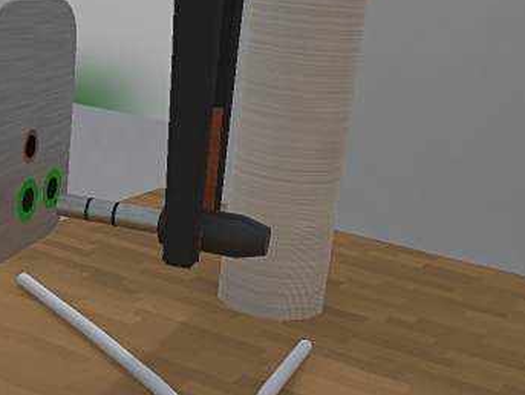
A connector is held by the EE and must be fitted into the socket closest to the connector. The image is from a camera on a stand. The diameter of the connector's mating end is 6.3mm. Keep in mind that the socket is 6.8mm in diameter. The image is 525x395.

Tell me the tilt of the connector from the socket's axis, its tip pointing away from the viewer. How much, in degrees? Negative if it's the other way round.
-2
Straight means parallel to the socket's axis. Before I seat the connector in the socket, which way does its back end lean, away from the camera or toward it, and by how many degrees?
Away from the camera, by 2 degrees.
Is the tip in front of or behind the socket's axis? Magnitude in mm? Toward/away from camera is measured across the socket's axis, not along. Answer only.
0.8 mm behind
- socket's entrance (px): (27, 200)
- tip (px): (57, 203)
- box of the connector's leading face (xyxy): [53, 195, 60, 211]
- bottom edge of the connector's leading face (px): (55, 211)
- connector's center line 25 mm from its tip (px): (146, 219)
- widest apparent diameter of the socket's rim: 25 px
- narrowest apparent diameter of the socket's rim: 11 px
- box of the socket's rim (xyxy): [22, 187, 33, 212]
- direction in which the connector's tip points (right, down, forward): [-0.95, -0.17, 0.27]
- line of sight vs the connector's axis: 69°
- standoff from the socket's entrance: 8.2 mm
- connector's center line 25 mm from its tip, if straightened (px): (144, 219)
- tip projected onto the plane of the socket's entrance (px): (29, 198)
